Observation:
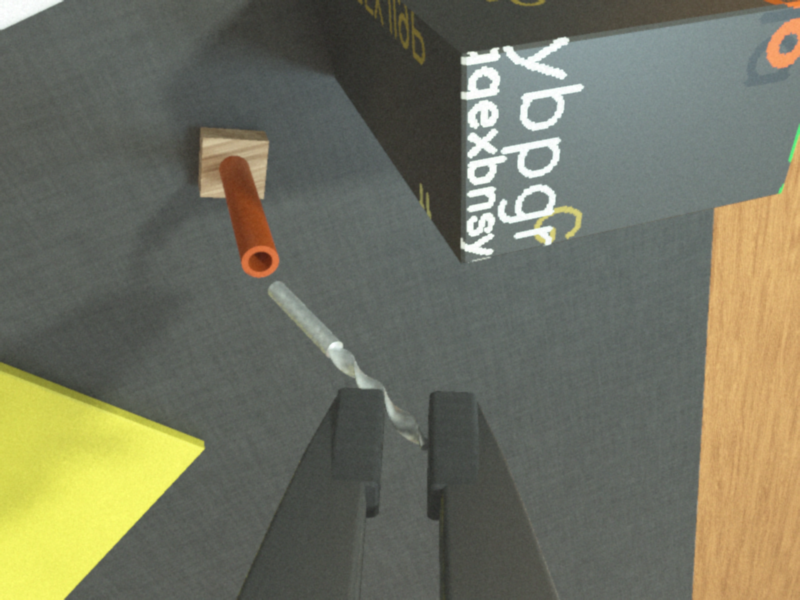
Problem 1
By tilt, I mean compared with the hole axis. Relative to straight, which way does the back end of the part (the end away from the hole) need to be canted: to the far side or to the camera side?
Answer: Camera side
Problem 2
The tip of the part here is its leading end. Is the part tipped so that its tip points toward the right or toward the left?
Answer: Its tip points toward the left.
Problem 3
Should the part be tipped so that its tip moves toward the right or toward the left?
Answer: Its tip should move toward the right.
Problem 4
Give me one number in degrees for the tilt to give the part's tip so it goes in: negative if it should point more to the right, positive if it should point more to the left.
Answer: -19°
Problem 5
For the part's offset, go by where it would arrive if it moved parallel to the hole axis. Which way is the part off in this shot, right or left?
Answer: It's off to the right.
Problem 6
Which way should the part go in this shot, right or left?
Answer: It should go left.
